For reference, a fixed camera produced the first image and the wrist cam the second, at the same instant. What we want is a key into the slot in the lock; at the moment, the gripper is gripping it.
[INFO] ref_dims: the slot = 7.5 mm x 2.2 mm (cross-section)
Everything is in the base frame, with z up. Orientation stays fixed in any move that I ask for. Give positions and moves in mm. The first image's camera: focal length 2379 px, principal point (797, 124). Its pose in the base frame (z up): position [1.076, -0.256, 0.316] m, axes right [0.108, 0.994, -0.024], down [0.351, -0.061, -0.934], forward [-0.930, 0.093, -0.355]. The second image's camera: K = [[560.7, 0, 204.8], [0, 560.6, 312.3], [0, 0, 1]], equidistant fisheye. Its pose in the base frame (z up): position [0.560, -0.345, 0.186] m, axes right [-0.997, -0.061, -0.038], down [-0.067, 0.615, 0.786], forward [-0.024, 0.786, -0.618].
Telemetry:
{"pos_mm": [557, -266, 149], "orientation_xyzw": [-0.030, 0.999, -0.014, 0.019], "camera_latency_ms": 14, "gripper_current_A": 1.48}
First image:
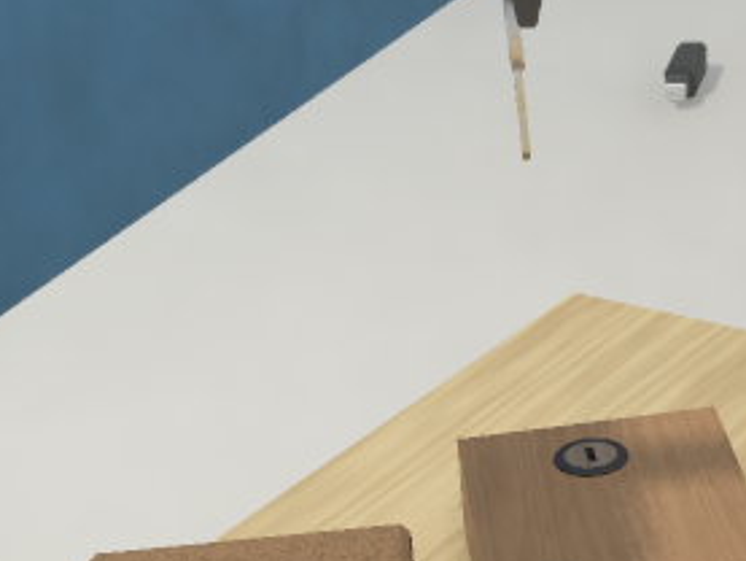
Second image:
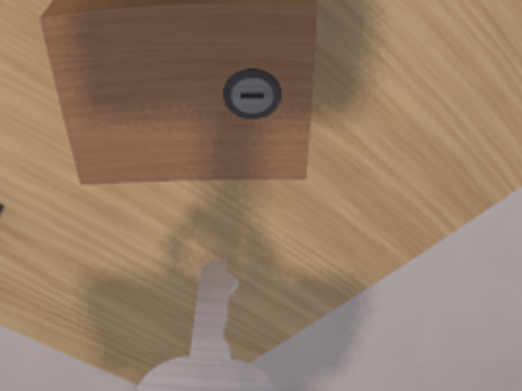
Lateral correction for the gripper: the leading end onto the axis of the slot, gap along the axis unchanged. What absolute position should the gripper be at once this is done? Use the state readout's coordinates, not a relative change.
[548, -255, 149]
